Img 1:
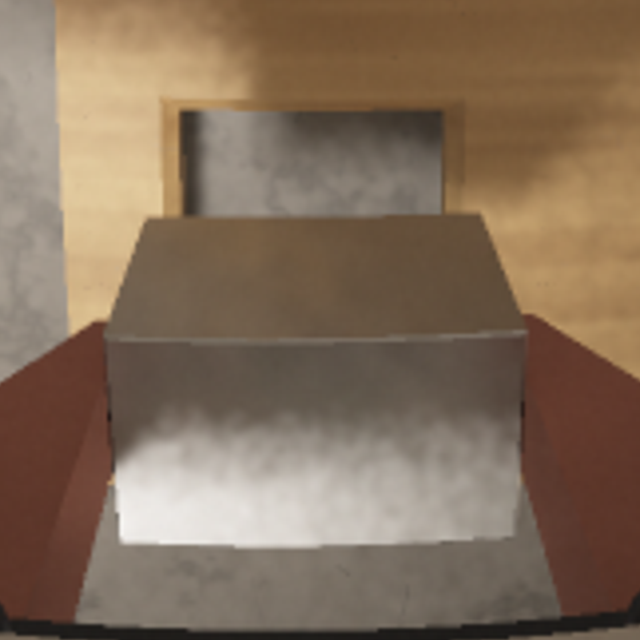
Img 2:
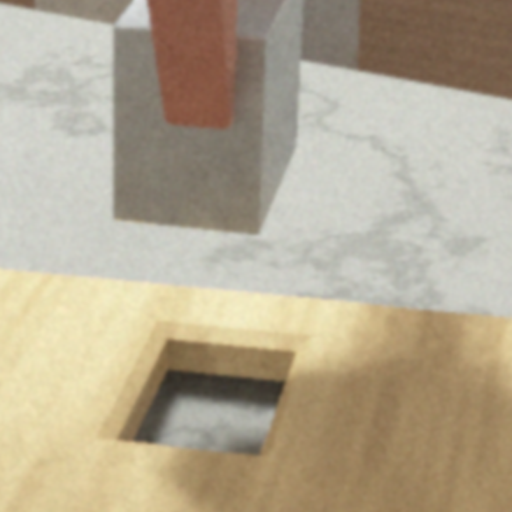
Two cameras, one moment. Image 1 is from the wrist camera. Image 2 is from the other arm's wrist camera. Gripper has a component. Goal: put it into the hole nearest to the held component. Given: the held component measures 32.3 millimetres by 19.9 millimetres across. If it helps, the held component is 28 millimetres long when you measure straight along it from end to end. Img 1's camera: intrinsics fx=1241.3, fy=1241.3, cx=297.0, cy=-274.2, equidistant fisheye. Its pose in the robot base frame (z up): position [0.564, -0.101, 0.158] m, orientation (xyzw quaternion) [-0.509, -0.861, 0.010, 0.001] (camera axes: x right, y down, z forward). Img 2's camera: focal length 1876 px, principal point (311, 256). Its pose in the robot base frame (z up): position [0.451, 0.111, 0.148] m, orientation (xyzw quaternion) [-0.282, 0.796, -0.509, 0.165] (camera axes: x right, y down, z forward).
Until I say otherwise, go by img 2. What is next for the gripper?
It's lined up and straight, so guide it straight in.
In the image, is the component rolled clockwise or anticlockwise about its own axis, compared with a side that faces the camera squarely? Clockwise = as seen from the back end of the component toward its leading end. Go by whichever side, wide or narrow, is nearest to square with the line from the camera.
clockwise
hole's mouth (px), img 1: (313, 194)
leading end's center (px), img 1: (314, 308)
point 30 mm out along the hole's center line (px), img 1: (314, 296)
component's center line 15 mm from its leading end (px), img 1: (315, 376)
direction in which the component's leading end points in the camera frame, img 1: [0.01, 0.04, 1.00]
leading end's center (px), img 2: (209, 182)
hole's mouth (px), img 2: (209, 384)
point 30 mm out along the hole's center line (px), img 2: (210, 199)
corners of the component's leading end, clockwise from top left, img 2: (165, 134), (296, 147), (259, 236), (113, 221)
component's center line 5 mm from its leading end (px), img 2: (210, 149)
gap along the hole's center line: 32.6 mm
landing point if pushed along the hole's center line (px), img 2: (209, 384)
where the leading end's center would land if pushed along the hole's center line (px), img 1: (313, 195)
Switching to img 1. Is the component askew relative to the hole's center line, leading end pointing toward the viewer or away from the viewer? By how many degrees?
away, 1.2°
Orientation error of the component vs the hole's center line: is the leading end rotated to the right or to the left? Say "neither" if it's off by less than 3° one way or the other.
neither
